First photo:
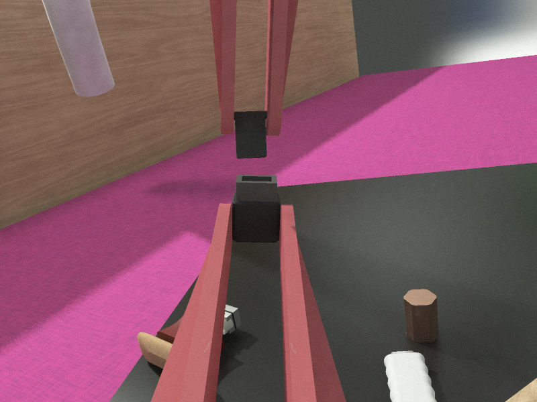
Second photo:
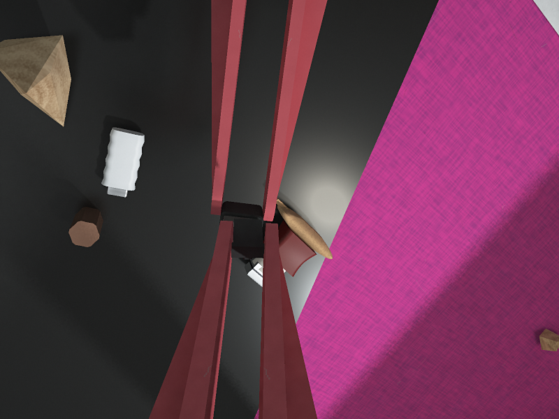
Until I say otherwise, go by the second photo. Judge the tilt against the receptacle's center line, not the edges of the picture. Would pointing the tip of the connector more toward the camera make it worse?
Yes
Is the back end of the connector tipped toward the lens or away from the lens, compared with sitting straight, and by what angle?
Away from the lens, 21°
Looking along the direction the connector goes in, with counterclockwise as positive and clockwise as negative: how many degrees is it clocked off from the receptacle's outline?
4°
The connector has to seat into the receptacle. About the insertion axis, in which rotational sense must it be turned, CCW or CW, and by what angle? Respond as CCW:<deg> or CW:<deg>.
CW:4
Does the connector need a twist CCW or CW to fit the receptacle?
It needs a 4° twist CW.
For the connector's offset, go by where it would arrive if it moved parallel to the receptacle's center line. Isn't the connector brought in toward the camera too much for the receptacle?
Yes
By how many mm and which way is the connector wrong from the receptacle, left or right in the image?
3 mm right
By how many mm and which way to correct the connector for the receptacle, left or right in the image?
3 mm left
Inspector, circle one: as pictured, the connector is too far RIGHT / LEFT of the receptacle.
Right
